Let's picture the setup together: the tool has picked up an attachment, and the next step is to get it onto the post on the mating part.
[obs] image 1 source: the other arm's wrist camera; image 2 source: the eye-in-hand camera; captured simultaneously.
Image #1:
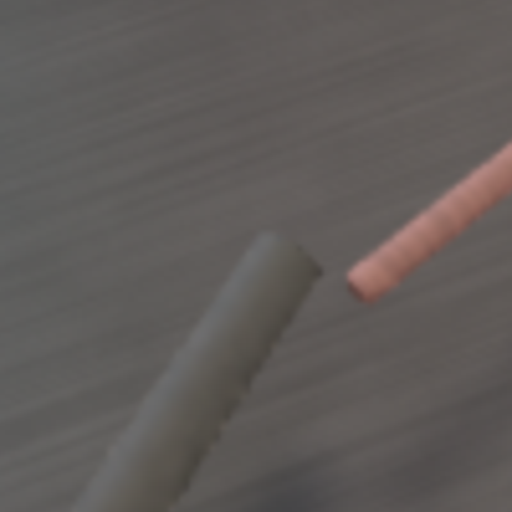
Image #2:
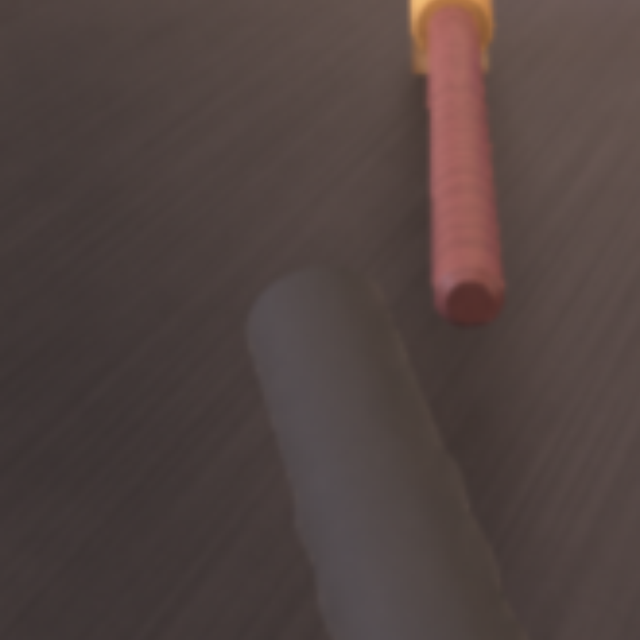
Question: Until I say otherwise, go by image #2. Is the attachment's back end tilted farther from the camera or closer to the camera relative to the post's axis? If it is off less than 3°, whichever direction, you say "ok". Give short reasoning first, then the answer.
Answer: Leading end at (316, 320)
30 mm back along its center line: (416, 608)
If it were straight, that would be at (293, 544)
The difference has a component of 77.9 px farther from the camera
At about 13.33 px/mm, that's 77.9 / 13.33 = 5.8 mm
Its back end leans asin(5.8 / 30) = 11° that way, so its leading end points closer to the camera
Answer: Farther

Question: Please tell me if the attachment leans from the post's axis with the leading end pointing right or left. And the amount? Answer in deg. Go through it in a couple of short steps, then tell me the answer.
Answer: Leading end at (316, 320)
30 mm back along its center line: (416, 608)
If it were straight, that would be at (293, 544)
The difference has a component of 123.3 px right
At about 16.33 px/mm, that's 123.3 / 16.33 = 7.6 mm
Its back end leans asin(7.6 / 30) = 15° that way, so its leading end points left
Answer: 15° left

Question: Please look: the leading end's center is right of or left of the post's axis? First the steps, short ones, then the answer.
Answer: Leading end at (316, 320), post at (469, 302)
Gap along the axis ≈ 1.7 mm
Pushed straight on, it lands at (317, 309)
Its miss has a component of 151.8 px left
Scale that way ≈ 13.24 px/mm
Offset = 151.8 / 13.24 = 11.5 mm
Answer: Left

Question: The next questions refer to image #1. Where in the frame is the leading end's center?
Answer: (290, 253)

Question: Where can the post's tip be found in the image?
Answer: (356, 292)

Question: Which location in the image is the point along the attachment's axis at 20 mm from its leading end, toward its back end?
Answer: (214, 370)

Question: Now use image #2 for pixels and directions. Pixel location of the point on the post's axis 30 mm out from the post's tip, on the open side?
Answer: (482, 517)

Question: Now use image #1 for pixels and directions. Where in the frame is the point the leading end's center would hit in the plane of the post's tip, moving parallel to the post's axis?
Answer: (299, 246)
